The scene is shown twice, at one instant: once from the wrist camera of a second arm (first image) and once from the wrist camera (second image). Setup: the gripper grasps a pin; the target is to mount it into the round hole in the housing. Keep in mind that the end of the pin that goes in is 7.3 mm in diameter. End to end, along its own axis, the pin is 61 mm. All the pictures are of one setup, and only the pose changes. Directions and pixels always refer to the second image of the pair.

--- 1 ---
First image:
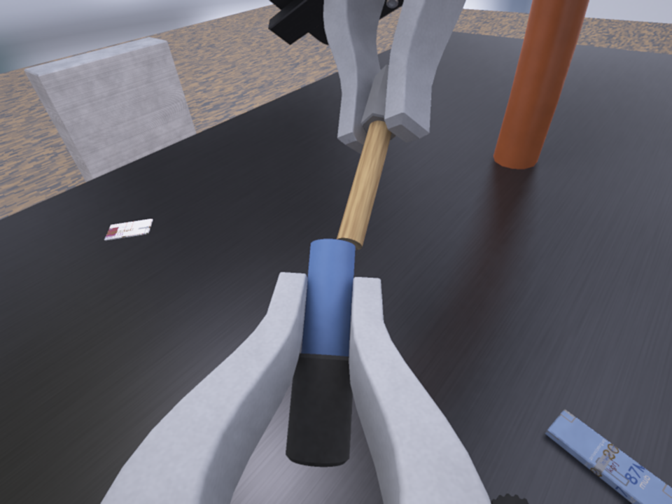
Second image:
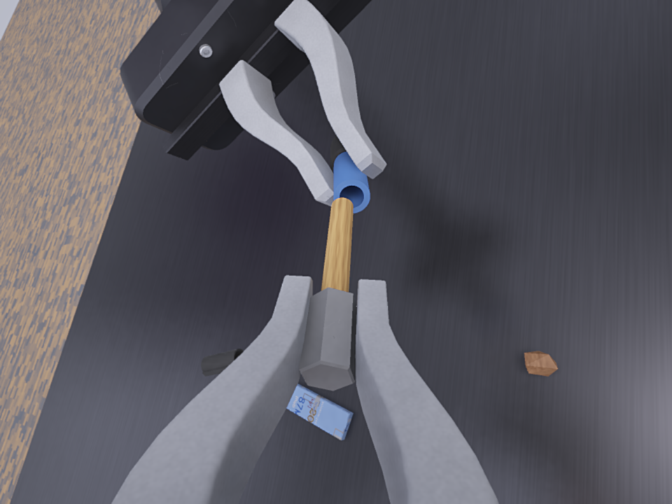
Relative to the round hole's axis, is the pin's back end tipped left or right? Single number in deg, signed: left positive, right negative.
5
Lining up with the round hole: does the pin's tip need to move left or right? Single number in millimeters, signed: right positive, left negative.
3.3
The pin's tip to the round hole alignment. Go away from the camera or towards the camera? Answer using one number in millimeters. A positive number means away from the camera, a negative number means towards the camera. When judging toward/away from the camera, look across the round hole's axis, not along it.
-2.9
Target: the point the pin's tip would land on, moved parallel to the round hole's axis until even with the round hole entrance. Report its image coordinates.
(342, 205)
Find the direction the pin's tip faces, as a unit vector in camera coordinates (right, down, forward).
[0.06, -0.69, 0.72]

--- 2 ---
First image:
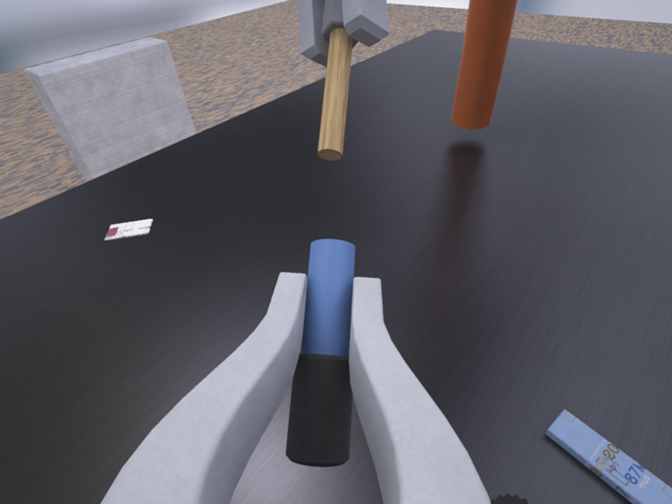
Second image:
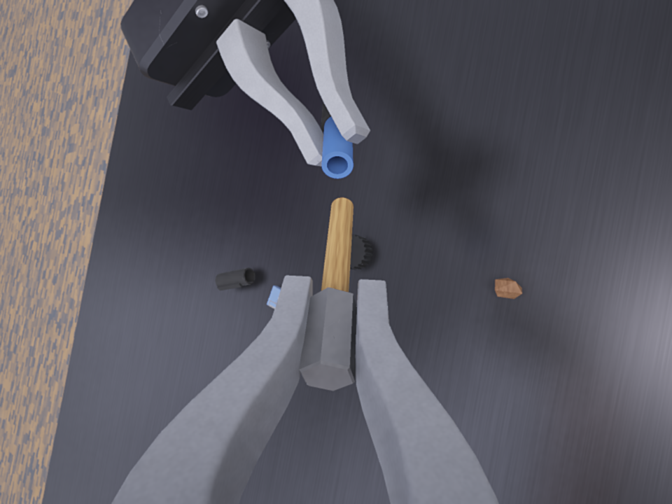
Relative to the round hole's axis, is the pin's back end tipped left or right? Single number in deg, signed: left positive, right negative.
3
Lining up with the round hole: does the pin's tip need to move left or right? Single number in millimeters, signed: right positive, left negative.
-2.0
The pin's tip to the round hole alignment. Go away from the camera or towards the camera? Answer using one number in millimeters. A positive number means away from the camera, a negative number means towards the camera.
2.1
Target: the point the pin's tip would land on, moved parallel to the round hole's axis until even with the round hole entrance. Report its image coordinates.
(342, 160)
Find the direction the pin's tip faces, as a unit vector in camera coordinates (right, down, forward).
[0.06, -0.69, 0.72]

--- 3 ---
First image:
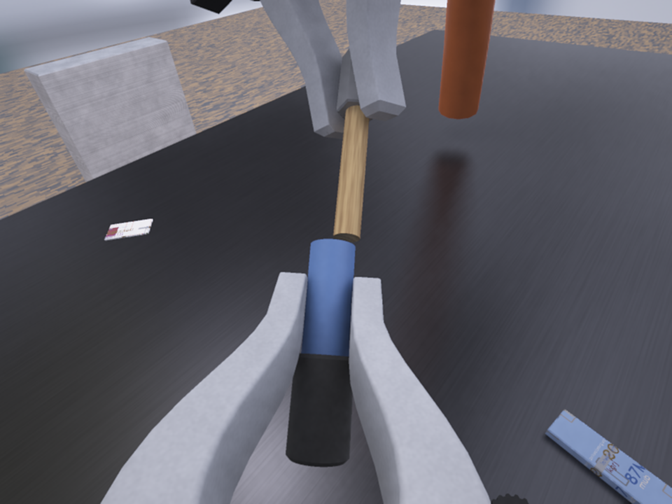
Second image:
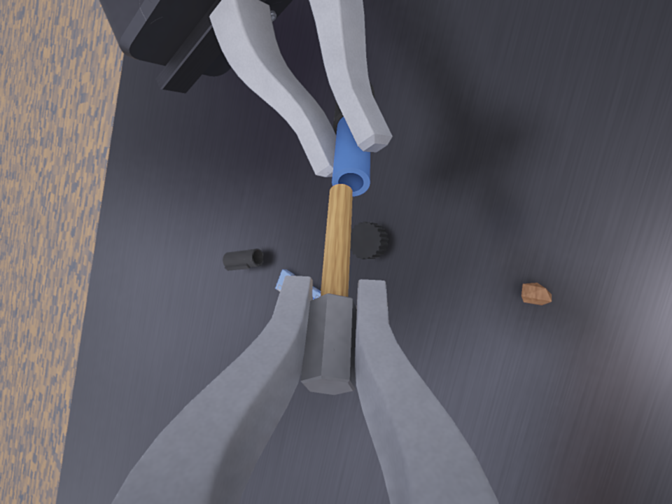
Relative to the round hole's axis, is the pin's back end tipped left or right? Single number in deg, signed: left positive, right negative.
0
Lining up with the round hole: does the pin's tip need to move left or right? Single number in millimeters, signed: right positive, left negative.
2.9
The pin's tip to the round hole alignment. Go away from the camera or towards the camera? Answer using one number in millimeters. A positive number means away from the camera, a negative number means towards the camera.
-2.2
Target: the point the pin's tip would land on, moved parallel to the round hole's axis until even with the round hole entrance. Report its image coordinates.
(341, 187)
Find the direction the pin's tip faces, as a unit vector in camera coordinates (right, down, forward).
[0.05, -0.81, 0.59]

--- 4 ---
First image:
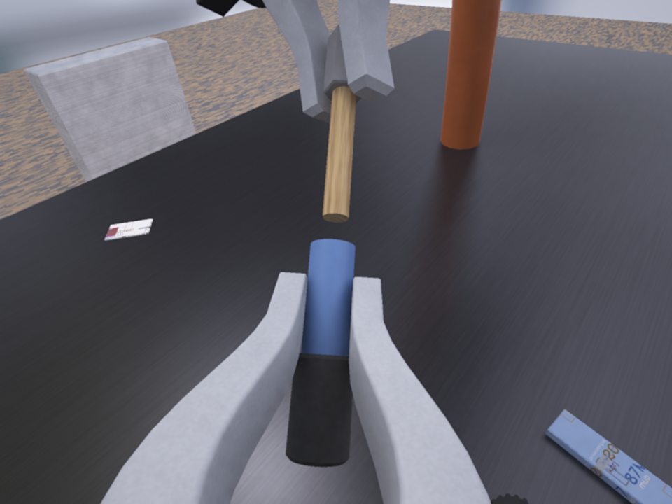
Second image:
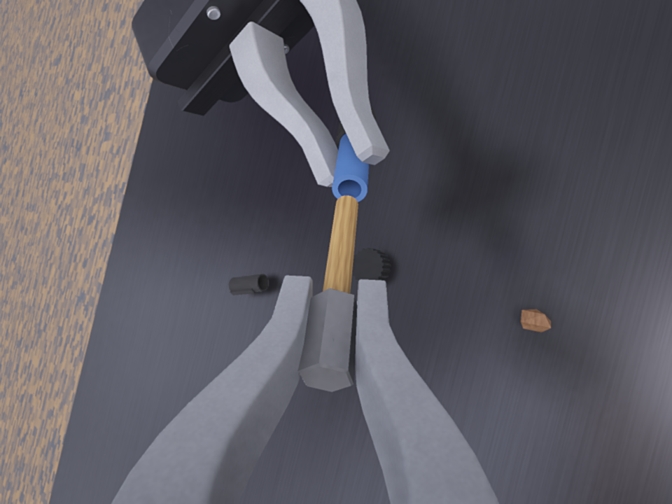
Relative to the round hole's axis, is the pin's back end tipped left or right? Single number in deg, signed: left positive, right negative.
0
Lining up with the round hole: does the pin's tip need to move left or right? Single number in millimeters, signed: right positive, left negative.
0.2
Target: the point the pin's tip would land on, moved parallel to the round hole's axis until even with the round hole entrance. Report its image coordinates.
(349, 189)
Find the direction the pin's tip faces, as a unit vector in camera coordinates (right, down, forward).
[0.09, -0.71, 0.70]
